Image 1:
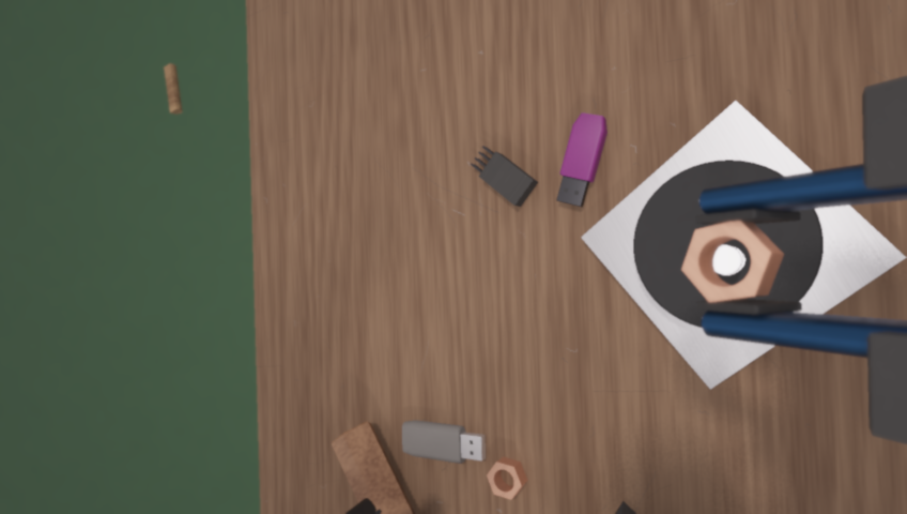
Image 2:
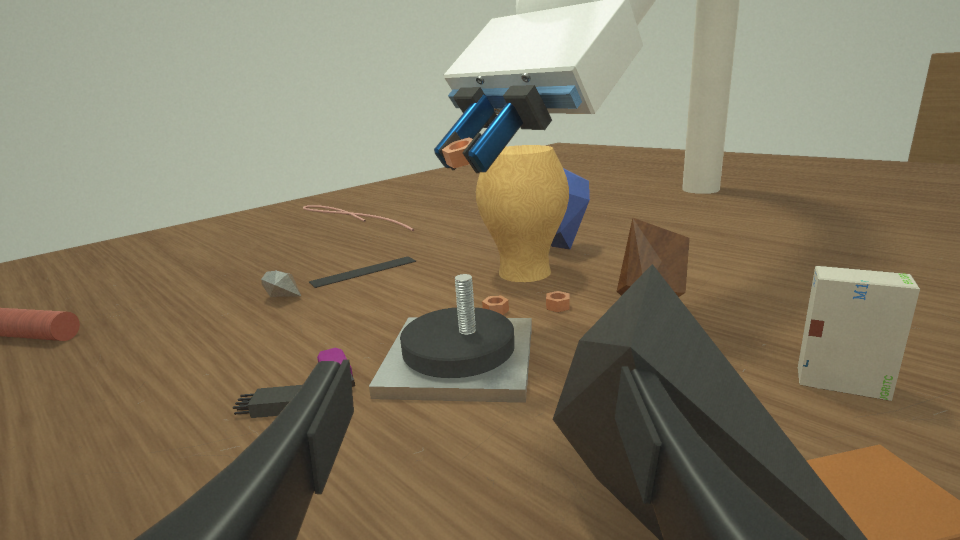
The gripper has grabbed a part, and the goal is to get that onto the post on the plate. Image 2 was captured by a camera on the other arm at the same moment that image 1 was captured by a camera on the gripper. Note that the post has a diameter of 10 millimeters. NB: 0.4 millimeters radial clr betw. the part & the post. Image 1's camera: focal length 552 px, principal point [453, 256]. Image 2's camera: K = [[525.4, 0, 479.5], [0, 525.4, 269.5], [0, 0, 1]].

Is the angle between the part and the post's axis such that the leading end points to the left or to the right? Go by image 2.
Right

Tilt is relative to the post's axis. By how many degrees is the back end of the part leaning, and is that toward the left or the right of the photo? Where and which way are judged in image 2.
14°, toward the left.

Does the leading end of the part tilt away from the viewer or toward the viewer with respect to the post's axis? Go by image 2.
Away

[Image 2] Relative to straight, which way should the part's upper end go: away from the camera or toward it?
Its upper end should go away from the camera.

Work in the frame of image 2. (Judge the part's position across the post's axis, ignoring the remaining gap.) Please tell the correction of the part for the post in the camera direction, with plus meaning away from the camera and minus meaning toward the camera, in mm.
-3.2 mm

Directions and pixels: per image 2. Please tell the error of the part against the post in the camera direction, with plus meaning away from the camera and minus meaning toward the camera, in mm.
+3.2 mm
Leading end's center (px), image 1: [738, 262]
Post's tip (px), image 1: [725, 260]
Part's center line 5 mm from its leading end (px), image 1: [730, 261]
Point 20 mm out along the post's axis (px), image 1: [721, 259]
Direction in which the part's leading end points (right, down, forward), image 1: [0.72, 0.03, 0.69]
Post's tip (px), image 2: [463, 277]
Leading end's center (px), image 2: [464, 160]
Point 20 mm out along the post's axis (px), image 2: [460, 242]
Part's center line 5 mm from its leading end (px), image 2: [460, 151]
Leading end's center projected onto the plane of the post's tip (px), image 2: [472, 274]
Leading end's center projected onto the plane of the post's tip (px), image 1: [745, 262]
